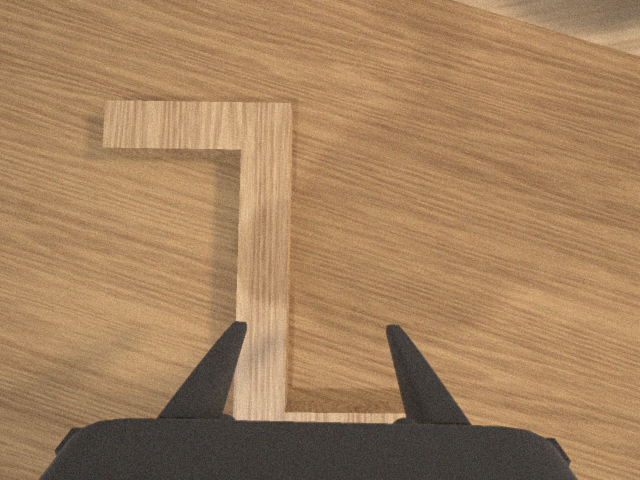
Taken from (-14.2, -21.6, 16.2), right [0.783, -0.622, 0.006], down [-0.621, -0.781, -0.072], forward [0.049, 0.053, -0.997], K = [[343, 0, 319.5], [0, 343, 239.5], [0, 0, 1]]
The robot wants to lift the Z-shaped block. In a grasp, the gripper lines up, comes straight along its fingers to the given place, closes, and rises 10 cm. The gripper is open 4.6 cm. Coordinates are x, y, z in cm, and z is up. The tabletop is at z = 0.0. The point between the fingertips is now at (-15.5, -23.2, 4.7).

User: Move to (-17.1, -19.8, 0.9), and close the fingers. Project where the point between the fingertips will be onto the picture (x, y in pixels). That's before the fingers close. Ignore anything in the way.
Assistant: (240, 274)

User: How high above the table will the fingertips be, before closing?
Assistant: 0.9 cm

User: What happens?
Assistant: It's held firmly, and lifts cleanly.

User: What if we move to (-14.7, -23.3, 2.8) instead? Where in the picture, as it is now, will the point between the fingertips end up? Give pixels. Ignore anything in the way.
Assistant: (334, 306)

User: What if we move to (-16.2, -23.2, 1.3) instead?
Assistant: (305, 322)
